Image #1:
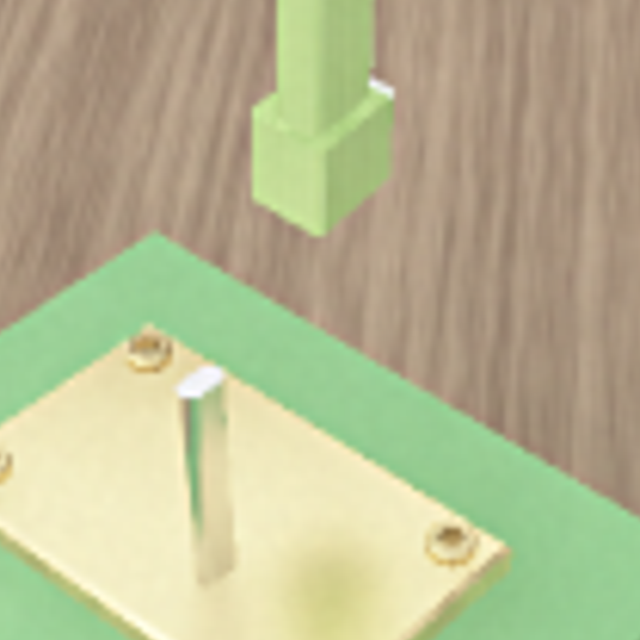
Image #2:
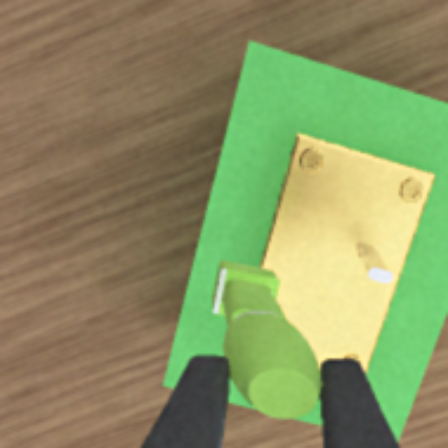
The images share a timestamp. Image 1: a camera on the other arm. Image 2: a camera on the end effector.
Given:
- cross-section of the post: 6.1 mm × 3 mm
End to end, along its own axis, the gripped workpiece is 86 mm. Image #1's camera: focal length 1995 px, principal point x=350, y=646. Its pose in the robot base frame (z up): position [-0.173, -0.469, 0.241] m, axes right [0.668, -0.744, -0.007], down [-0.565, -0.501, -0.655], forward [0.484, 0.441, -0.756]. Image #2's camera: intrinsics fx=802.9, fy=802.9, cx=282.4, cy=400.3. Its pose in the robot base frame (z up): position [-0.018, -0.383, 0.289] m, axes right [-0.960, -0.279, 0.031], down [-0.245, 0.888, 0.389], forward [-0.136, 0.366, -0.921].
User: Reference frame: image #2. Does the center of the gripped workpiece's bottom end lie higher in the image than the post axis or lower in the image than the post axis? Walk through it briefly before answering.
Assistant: Leading end at x=243, y=286, post at x=380, y=275
Gap along the axis ≈ 2.5 mm
Pushed straight on, it lands at x=243, y=283
Its miss has a component of 7.1 px toward the bottom of the picture
Scale that way ≈ 3.93 px/mm
Offset = 7.1 / 3.93 = 1.8 mm
Answer: lower

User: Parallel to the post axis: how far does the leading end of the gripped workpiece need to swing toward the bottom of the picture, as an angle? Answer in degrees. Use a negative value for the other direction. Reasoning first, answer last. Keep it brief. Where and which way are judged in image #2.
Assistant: Leading end at x=243, y=286
50 mm back along its center line: x=261, y=334
If it were straight, that would be at x=239, y=354
The difference has a component of 19.5 px toward the top of the picture
At about 5.05 px/mm, that's 19.5 / 5.05 = 3.9 mm
Its tail end leans asin(3.9 / 50) = 4° that way, so its leading end points toward the bottom of the picture
Answer: -4

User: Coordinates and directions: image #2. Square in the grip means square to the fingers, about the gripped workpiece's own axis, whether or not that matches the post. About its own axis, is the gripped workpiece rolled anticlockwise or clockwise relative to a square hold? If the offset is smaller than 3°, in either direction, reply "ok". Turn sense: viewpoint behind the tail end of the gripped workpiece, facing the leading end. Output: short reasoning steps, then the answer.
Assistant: Across its leading end, its midline runs from x=215, y=280 to x=270, y=291
Square in the fingers, that would run from x=215, y=286 to x=271, y=286
So it's rolled about 11° clockwise
Answer: clockwise

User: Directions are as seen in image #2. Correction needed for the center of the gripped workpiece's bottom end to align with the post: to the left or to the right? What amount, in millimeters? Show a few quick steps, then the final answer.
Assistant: Leading end at x=243, y=286, post at x=380, y=275
Gap along the axis ≈ 2.5 mm
Pushed straight on, it lands at x=243, y=283
Its miss has a component of 137.3 px to the left
Scale that way ≈ 4.01 px/mm
Offset = 137.3 / 4.01 = 34.2 mm
Answer: 34.2 mm right
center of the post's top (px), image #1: x=200, y=382
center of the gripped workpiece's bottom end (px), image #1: x=321, y=188
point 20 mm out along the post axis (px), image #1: x=187, y=235
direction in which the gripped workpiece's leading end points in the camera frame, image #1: [-0.03, 0.57, 0.82]
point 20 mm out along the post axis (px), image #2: x=393, y=297
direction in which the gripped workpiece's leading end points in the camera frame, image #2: [-0.11, -0.31, 0.94]
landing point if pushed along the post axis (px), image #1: x=321, y=205

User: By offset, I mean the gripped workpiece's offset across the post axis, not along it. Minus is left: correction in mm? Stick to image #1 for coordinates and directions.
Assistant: -15.1 mm

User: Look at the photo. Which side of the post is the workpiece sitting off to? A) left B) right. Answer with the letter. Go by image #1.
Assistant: B
